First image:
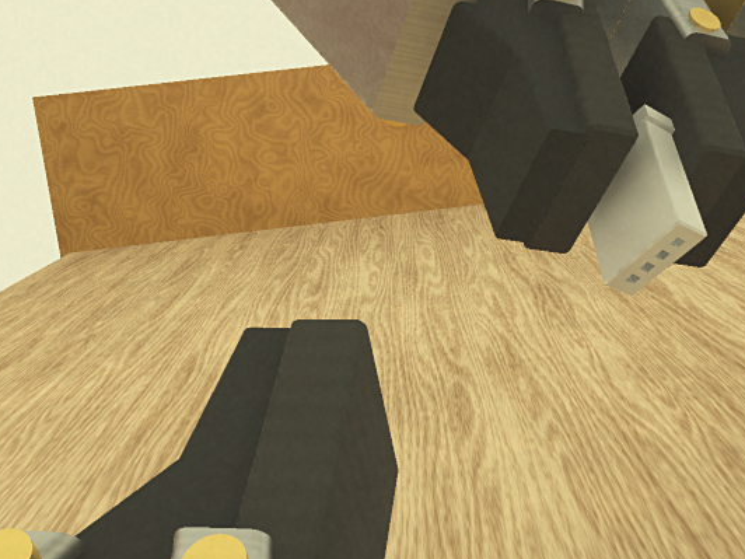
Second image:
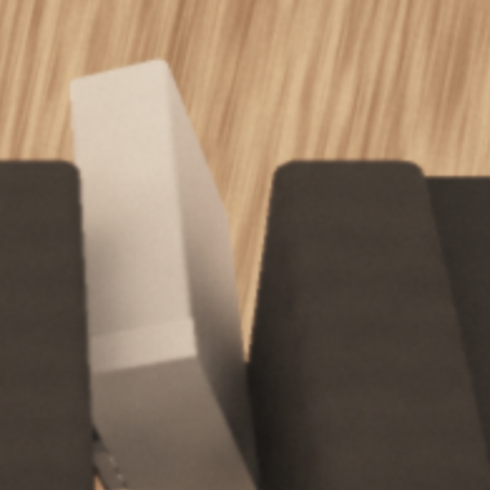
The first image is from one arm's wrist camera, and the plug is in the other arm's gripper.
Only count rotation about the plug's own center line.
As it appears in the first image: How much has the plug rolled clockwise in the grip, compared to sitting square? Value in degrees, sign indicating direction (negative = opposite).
19
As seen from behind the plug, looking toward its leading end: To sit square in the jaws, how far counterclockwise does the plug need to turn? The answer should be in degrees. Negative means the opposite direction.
-19
